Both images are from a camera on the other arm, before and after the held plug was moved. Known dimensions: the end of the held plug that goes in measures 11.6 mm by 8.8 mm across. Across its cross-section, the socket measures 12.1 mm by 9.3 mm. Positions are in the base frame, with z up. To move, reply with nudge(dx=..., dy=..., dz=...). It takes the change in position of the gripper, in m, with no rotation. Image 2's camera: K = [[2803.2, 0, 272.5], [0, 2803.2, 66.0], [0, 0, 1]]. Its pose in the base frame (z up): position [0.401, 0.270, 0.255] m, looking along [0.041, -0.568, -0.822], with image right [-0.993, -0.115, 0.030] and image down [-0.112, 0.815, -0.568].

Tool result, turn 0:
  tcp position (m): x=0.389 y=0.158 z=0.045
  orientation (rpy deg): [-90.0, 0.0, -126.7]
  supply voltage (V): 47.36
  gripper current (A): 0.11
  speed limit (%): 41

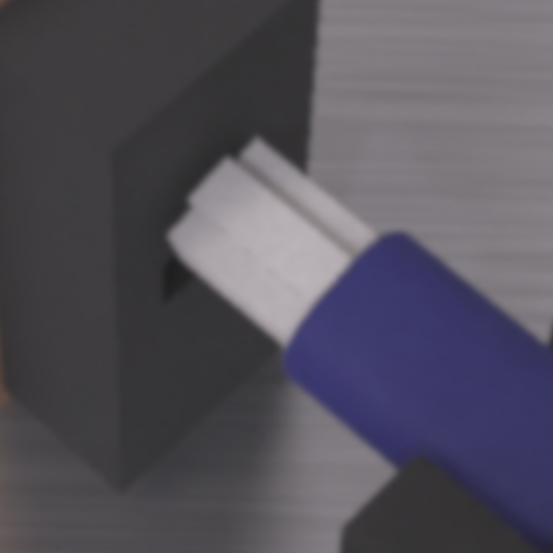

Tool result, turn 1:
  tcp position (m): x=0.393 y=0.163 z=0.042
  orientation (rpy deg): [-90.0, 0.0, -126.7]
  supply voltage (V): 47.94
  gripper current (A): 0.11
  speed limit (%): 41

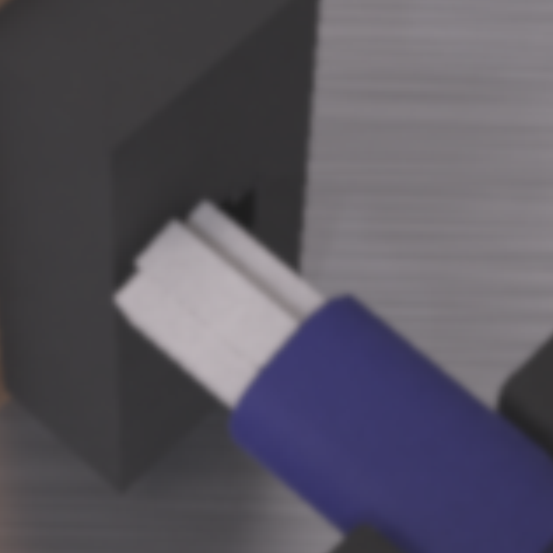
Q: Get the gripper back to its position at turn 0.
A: nudge(dx=-0.004, dy=-0.005, dz=0.003)
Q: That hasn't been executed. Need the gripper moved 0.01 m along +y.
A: nudge(dx=0.000, dy=0.010, dz=0.000)
